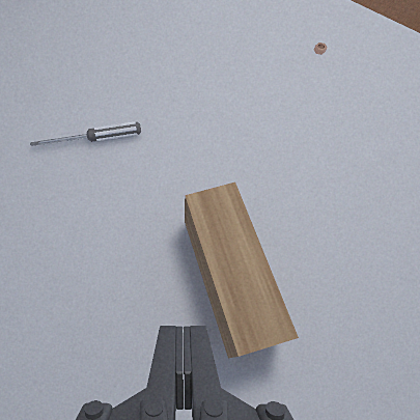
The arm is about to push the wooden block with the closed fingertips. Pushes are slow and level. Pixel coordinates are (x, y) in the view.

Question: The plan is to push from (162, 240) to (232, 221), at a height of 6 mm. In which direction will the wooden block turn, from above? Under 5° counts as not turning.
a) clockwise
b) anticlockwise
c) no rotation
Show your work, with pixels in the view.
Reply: In the view, it goes mostly right.
The center of mass is at (231, 270). Projected to the push's height, it's at (228, 276).
The push's line passes above the center of mass.
Pushing right, above the center of mass, turns it clockwise.
Answer: a
